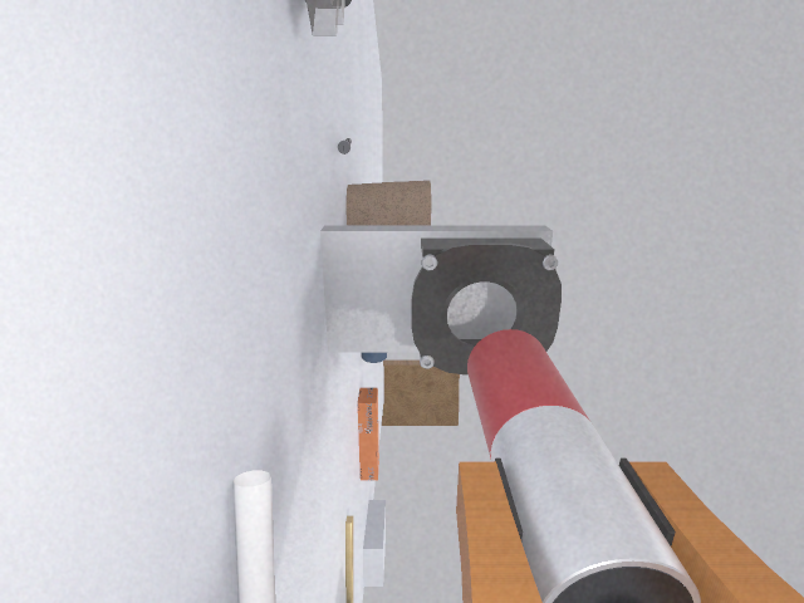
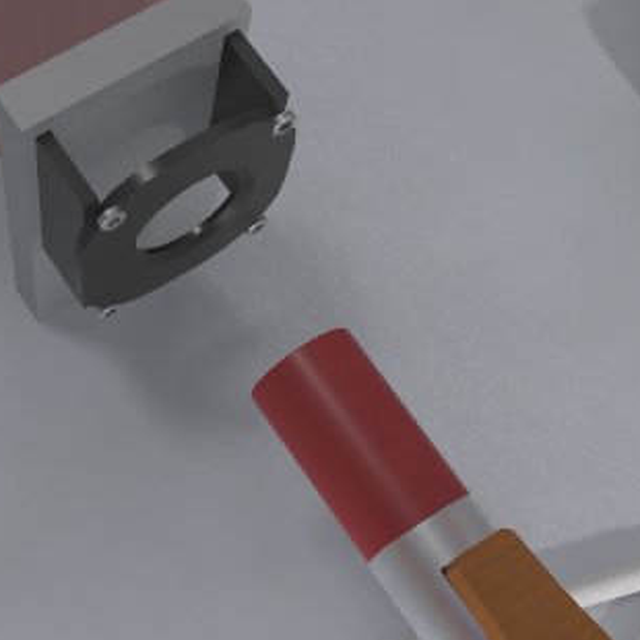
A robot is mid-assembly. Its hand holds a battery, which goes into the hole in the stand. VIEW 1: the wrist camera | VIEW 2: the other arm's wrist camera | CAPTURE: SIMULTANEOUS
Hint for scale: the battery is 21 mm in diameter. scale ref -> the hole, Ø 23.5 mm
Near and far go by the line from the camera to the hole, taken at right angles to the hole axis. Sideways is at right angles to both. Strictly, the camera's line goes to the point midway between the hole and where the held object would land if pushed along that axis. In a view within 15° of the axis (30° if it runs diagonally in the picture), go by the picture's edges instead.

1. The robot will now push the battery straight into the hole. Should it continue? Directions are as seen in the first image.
Yes. It's lined up and straight, so push it straight in.
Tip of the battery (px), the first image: (506, 365)
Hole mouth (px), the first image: (482, 316)
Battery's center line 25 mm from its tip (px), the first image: (530, 419)
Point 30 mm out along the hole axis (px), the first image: (500, 358)
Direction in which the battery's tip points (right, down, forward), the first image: [0.00, -0.37, 0.93]
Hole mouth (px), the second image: (193, 218)
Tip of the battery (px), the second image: (298, 362)
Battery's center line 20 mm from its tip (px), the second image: (364, 454)
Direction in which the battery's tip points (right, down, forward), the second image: [-0.53, -0.80, 0.29]
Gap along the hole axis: 34.2 mm
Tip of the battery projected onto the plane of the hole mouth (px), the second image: (192, 217)
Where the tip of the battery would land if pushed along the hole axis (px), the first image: (485, 316)
